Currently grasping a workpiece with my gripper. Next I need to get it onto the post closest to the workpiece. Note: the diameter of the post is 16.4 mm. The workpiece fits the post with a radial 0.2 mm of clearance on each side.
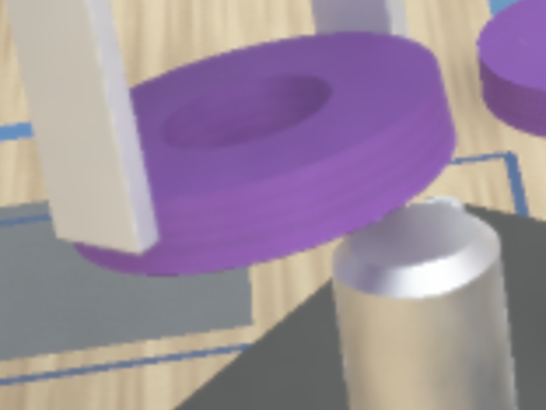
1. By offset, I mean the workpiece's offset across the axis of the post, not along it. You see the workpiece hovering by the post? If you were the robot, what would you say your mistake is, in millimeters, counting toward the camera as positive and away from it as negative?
-5.5 mm

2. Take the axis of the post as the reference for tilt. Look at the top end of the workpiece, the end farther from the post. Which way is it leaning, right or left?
Left

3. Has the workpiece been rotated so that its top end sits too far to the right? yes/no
no

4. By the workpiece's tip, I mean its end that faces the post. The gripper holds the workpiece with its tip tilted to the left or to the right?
The tip is tilted to the right.

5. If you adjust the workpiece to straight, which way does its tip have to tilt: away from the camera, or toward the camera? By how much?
Away from the camera, 7 degrees

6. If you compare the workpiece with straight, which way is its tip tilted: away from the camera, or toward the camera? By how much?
Toward the camera, 7 degrees

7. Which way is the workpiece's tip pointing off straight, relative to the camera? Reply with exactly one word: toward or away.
toward

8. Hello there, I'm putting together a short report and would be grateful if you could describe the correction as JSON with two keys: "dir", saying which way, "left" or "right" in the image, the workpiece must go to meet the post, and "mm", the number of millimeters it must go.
{"dir": "right", "mm": 13.3}

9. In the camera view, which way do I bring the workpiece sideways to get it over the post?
To the right

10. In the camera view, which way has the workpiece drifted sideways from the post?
To the left
